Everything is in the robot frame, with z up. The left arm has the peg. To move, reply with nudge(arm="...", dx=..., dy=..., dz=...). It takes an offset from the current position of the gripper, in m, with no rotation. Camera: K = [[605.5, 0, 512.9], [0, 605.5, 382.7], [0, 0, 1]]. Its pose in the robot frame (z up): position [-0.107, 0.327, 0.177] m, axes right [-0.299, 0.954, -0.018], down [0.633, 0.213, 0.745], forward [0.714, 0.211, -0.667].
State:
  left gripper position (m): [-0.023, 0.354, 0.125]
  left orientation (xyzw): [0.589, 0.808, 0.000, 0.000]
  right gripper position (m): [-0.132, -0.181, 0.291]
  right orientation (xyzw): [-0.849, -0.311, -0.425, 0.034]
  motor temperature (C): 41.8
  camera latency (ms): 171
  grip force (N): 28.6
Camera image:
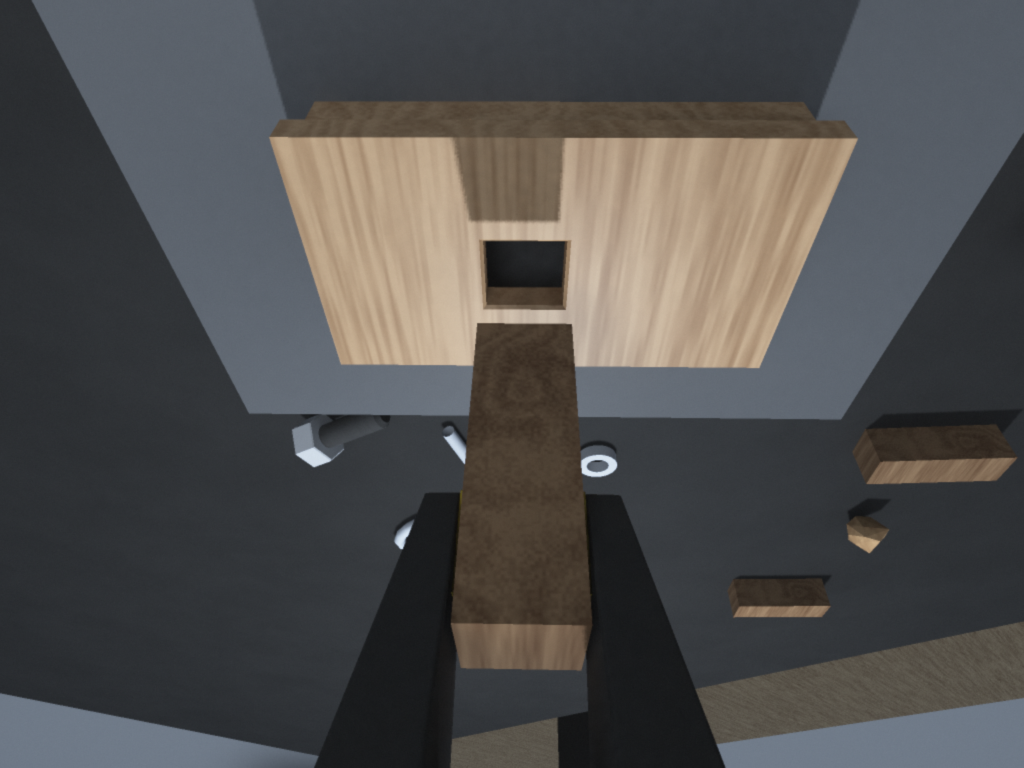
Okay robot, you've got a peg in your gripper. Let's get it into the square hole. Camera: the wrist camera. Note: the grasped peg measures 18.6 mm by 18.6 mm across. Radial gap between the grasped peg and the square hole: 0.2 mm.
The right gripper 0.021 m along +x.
nudge(arm="right", dx=0.021, dy=0.000, dz=0.000)

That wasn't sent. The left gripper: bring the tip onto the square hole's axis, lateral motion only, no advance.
nudge(arm="left", dx=0.000, dy=0.000, dz=0.000)
